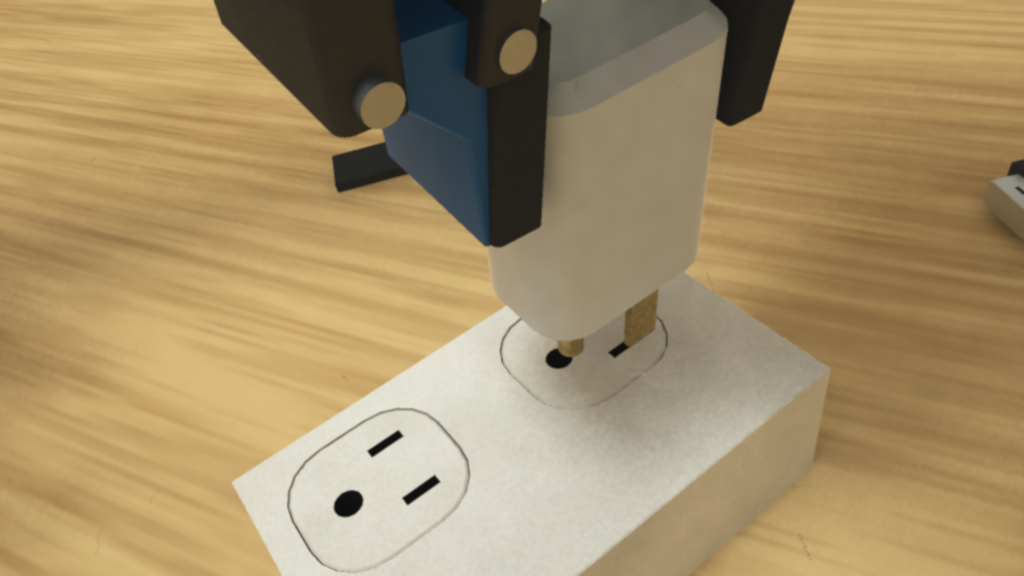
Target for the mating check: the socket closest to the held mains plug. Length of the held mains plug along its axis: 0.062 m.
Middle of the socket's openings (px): (582, 342)
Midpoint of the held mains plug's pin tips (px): (595, 331)
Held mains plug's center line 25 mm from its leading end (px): (595, 233)
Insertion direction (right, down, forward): [0.16, 0.71, 0.69]
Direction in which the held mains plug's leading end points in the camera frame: [0.08, 0.68, 0.73]
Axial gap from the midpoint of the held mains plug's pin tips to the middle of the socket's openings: 6 mm
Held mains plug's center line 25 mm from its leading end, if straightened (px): (582, 229)
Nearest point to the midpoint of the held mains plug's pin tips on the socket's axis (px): (579, 322)
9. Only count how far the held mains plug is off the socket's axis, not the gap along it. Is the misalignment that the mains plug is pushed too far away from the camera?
No
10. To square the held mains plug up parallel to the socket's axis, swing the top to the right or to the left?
Left
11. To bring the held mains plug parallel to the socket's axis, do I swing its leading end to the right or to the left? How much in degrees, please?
Right, 4.4°
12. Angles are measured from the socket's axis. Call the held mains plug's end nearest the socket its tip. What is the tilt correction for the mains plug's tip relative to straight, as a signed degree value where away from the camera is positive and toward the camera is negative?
-3.3°
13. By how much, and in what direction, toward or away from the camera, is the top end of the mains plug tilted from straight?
3.3° toward the camera
